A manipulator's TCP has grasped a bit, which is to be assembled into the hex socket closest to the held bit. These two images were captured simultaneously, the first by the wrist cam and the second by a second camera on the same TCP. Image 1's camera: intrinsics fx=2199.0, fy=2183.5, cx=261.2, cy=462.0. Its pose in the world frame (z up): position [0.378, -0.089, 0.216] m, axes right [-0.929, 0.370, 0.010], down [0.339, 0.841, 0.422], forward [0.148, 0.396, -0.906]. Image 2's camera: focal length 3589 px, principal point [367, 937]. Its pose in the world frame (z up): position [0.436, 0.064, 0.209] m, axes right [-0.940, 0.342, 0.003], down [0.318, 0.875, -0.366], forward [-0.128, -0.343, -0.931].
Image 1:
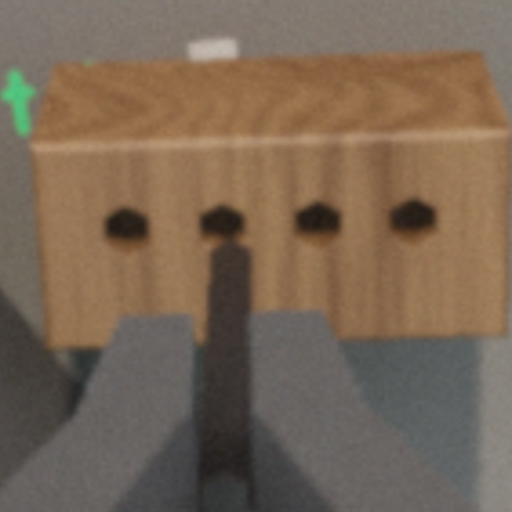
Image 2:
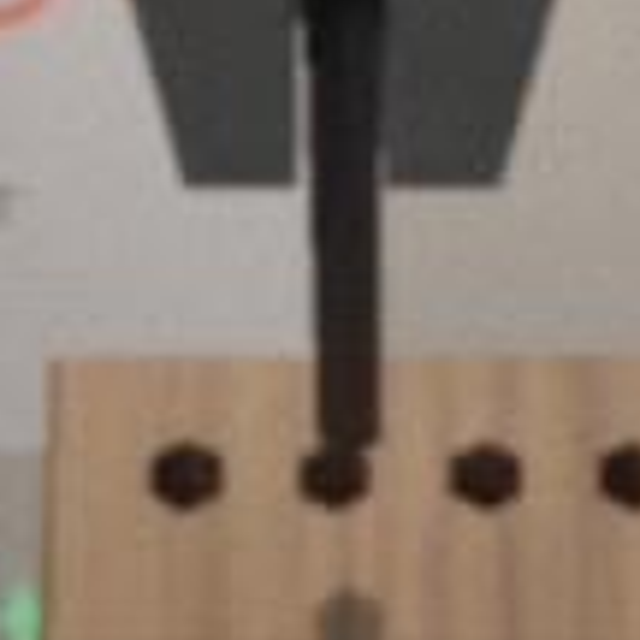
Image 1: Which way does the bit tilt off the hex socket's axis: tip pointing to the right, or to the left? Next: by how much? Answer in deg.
0°
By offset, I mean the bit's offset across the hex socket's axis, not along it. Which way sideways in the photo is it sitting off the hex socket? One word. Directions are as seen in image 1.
right
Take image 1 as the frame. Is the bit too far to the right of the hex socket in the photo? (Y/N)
Y
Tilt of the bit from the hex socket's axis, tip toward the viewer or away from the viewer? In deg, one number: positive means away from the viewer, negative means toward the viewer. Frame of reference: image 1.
0
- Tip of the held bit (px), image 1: [231, 260]
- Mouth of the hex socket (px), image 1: [222, 229]
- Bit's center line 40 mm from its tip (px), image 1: [226, 450]
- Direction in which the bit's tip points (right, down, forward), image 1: [0.00, -0.42, 0.91]
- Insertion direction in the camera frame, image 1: [-0.01, -0.42, 0.91]
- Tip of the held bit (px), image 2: [349, 428]
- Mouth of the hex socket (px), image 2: [335, 476]
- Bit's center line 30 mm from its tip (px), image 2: [344, 112]
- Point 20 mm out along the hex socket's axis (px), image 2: [333, 289]
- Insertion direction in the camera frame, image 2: [0.00, 0.37, 0.93]
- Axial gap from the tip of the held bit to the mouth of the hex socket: 6.6 mm
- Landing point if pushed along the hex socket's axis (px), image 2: [349, 486]
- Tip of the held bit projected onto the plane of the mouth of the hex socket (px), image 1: [231, 235]
